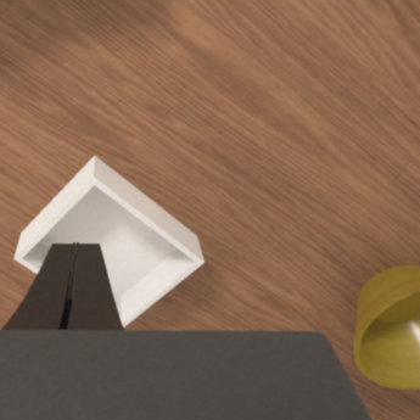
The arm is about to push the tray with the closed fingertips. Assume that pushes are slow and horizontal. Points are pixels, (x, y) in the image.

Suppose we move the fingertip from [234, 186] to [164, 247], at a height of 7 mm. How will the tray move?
It slides, and turns clockwise by about 20° (seen from above).
